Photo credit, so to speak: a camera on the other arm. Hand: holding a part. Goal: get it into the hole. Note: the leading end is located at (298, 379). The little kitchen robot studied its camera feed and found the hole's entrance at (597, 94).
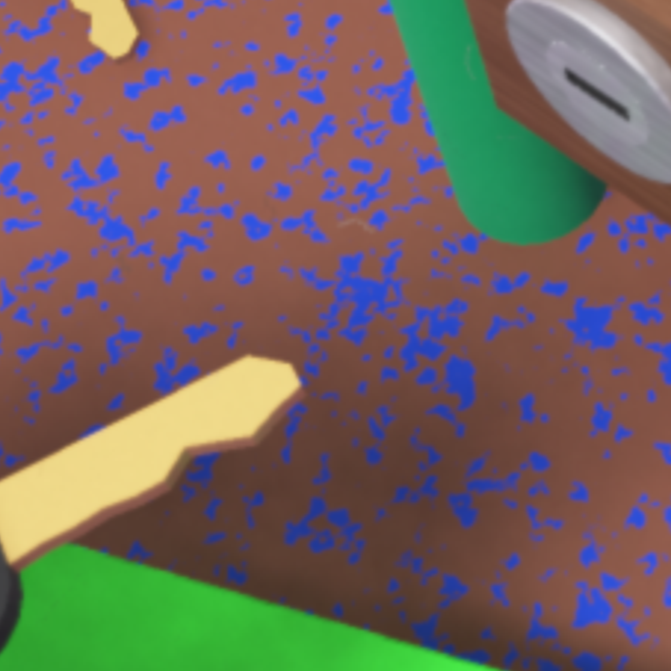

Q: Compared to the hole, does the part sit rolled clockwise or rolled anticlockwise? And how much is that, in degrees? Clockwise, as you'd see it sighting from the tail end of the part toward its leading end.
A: 0°
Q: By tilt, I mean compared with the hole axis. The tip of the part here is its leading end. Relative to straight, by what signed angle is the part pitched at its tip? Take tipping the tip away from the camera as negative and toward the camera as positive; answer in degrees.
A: +9°
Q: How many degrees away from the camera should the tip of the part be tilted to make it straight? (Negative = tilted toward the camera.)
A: 9°
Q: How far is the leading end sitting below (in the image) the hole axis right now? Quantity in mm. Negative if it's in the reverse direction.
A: -0.9
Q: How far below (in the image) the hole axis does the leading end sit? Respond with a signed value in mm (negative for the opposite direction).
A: -0.9
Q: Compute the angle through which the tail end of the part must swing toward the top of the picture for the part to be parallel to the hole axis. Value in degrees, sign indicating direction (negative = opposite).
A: -18
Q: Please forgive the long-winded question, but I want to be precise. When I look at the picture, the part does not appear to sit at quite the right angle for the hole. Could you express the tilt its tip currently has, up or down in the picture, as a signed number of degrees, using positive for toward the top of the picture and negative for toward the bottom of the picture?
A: -18°
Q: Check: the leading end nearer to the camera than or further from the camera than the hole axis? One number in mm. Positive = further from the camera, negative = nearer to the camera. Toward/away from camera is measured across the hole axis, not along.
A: -1.6
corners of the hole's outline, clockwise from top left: (563, 65), (627, 108), (630, 123), (567, 81)
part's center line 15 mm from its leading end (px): (142, 459)
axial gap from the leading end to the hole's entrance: 41.5 mm
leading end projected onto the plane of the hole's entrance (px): (595, 84)
